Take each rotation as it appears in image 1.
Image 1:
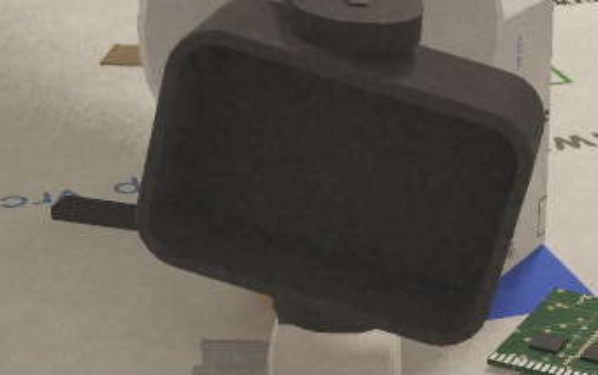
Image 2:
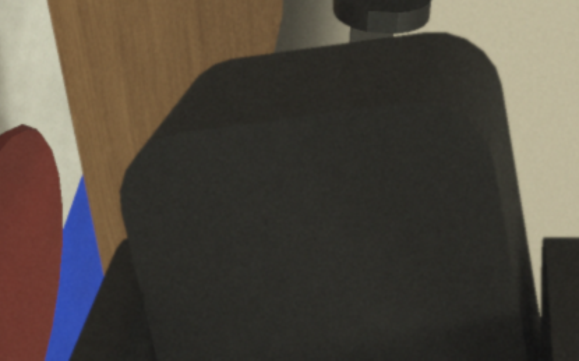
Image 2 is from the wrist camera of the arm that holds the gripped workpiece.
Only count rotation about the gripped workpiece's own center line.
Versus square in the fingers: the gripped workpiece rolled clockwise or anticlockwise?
Clockwise
